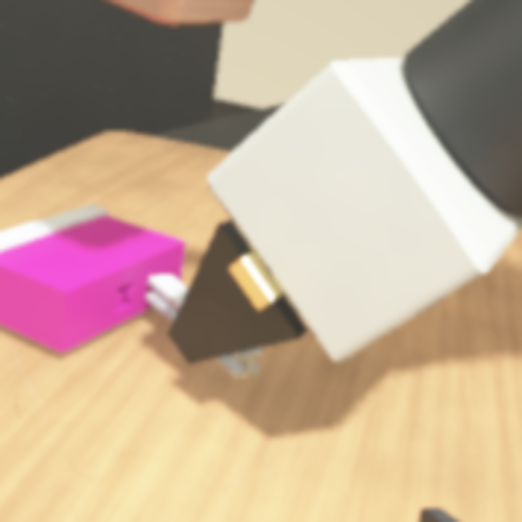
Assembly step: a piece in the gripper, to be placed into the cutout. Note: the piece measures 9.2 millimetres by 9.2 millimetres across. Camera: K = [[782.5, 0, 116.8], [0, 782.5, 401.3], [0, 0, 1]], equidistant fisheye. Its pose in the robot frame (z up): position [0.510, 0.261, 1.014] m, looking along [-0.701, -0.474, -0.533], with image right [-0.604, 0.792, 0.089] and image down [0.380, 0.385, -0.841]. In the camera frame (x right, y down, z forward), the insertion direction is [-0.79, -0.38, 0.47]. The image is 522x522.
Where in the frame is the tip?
(158, 286)
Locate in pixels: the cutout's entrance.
(125, 297)
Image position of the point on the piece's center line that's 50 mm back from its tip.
(228, 346)
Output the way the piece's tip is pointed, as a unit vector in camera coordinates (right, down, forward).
[-0.44, -0.51, 0.74]
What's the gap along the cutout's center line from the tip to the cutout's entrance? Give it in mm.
4 mm
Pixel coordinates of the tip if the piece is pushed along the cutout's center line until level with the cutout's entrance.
(149, 283)
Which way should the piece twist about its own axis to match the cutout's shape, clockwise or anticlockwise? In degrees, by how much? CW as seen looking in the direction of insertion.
Unclear from this view: somewhere between 18° clockwise and 36° anticlockwise. I'd look again from closer, or from another side.
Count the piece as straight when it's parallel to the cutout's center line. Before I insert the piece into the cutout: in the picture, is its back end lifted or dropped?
Dropped
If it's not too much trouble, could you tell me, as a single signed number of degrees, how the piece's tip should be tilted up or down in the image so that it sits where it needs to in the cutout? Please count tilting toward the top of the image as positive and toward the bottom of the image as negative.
-12°
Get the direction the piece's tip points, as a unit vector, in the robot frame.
[-0.45, -0.90, 0.00]
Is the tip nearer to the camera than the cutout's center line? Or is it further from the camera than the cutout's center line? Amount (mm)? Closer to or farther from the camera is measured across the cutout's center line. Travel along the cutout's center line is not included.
Further, 13 mm
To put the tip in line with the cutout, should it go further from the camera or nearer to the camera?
Nearer
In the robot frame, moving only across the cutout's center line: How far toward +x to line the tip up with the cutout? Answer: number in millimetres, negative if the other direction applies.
15
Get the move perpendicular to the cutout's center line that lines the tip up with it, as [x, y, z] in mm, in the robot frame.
[15.2, 0.0, -1.1]
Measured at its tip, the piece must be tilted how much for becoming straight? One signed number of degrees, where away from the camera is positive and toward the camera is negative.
-24°
